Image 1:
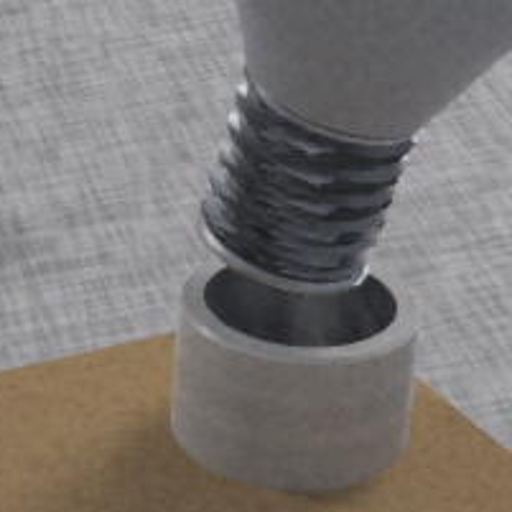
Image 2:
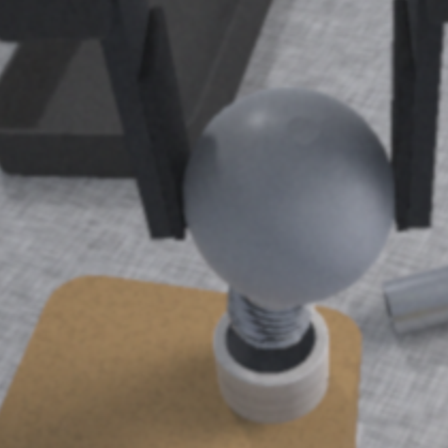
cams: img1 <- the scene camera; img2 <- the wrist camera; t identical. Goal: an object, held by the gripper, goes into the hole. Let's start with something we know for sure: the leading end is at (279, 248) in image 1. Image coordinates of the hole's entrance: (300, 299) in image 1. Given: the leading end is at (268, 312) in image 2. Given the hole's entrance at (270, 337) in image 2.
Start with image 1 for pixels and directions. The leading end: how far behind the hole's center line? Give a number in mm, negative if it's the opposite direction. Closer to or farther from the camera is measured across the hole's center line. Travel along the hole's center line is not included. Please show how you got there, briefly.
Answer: Image 1: leading end at (279, 248), hole at (300, 299)
Image 2: leading end at (268, 312), hole at (270, 337)
Let g be the gap along the axis, d the offset away from image 1's camera, and s the offset to the right in image 1
s ≈ -2.3 mm
In image 1 it looks 4.5 mm out along the axis: 0.89 g + 0.47 d = 4.5
In image 2 it looks 0.0 mm across the axis (right is positive): 0.76 d + 0.65 s = 0.0
Solving: g = 4.0 mm, d = 2.0 mm
Final answer: 2.0
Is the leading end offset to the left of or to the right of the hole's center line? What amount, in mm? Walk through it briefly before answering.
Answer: Leading end at (279, 248), hole at (300, 299)
Gap along the axis ≈ 4.0 mm
Pushed straight in, it lands at (276, 287)
Its miss has a component of 25.1 px to the left
Scale that way ≈ 10.72 px/mm
Offset = 25.1 / 10.72 = 2.3 mm
Final answer: 2.3 mm left
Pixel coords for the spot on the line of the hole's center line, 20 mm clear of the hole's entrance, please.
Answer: (318, 98)
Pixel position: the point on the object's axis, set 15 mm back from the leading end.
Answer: (330, 106)
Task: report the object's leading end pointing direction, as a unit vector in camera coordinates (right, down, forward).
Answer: [-0.31, 0.74, 0.59]
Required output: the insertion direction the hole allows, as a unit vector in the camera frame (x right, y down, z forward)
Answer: [-0.08, 0.80, 0.59]
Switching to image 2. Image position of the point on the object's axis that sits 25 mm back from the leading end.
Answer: (282, 241)
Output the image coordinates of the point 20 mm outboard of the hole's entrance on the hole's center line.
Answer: (265, 268)
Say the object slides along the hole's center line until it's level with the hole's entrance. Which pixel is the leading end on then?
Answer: (269, 325)
